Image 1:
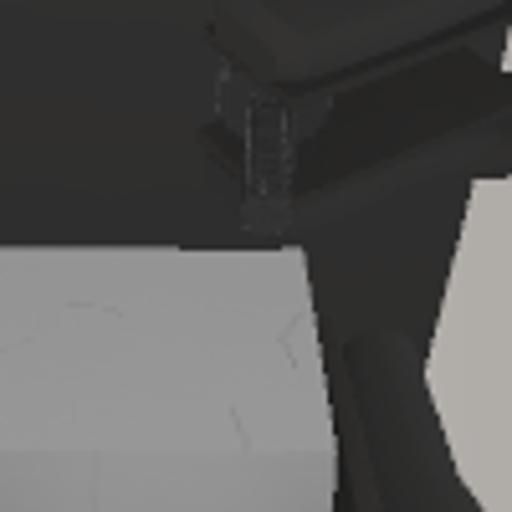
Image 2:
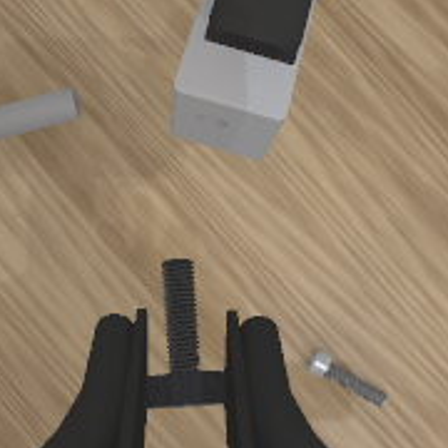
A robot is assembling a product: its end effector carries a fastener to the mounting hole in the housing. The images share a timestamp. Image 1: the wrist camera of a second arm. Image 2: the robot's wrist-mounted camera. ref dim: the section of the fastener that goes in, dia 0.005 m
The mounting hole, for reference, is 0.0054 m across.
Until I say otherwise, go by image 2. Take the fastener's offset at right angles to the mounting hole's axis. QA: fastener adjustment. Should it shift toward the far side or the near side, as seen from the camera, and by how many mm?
Far side, 8 mm
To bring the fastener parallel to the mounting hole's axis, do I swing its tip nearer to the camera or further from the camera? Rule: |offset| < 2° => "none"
Nearer
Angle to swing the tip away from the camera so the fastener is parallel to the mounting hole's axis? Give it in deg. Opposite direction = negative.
-5.9
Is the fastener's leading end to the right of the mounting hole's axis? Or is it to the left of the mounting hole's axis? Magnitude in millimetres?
Right, 1 mm
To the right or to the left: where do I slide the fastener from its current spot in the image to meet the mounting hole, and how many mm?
To the left, 1 mm
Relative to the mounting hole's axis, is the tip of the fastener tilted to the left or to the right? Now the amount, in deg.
Left, 19.1°
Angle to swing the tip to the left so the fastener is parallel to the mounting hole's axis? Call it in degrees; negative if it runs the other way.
-19.1
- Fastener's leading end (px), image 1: (264, 218)
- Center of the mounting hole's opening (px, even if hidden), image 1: (177, 370)
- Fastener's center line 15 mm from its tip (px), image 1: (272, 116)
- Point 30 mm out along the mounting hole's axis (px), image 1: (178, 210)
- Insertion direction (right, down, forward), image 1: [0.01, 0.28, -0.96]
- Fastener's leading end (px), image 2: (177, 262)
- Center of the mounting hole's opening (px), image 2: (212, 121)
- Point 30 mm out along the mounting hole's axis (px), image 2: (163, 290)
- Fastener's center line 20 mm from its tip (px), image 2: (186, 395)
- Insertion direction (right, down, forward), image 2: [0.26, -0.92, 0.29]
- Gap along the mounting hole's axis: 26 mm
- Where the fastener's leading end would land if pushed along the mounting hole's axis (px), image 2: (222, 105)
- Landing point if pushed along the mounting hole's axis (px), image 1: (282, 359)
